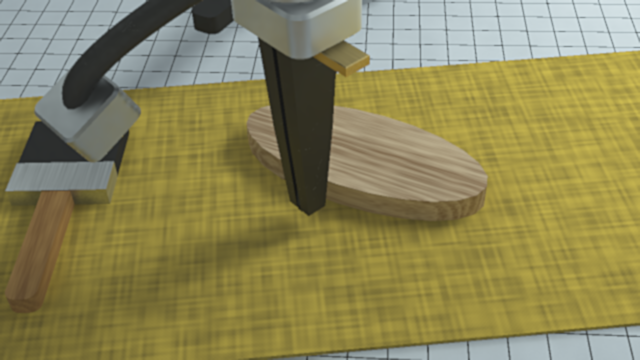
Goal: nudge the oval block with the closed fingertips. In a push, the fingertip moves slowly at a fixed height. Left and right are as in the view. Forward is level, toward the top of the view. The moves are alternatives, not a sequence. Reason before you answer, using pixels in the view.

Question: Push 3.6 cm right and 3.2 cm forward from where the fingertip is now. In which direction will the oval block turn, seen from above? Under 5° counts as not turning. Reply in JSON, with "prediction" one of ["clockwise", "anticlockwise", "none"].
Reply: Center of mass: [361, 158]
Path: [307, 205] to [365, 169]
Looking along the push, its line passes 1.2 cm right of the center of mass.
Pushing on the right turns it counterclockwise.
Answer: {"prediction": "anticlockwise"}

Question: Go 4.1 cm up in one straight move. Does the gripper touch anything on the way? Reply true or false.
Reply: Path of the gripper's tip: [307, 205] to [304, 154]
Height above the table: 1.2 cm to 5.3 cm
Nothing is in the way.
Answer: false

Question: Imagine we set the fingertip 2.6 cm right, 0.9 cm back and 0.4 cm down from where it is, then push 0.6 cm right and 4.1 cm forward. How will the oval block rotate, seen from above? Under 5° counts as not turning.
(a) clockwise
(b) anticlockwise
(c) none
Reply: Center of mass: [361, 158]
Path: [351, 219] to [359, 173]
The line of the push goes through the center of mass.
That leaves almost no lever to turn it.
Answer: c

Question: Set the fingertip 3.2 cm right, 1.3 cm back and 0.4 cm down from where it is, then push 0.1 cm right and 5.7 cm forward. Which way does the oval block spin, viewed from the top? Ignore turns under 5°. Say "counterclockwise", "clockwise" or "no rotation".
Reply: Center of mass: [361, 158]
Path: [361, 224] to [360, 162]
Looking along the push, its line passes 0.1 cm left of the center of mass.
That leaves almost no lever to turn it.
Answer: no rotation

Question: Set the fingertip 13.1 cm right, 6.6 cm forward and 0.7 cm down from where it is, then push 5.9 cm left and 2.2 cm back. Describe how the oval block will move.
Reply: Center of mass: [361, 158]
Path: [505, 139] to [420, 162]
Looking along the push, its line passes 1.5 cm left of the center of mass.
Pushing on the left turns it clockwise.
Answer: It slides, and turns clockwise by about 10° (seen from above).
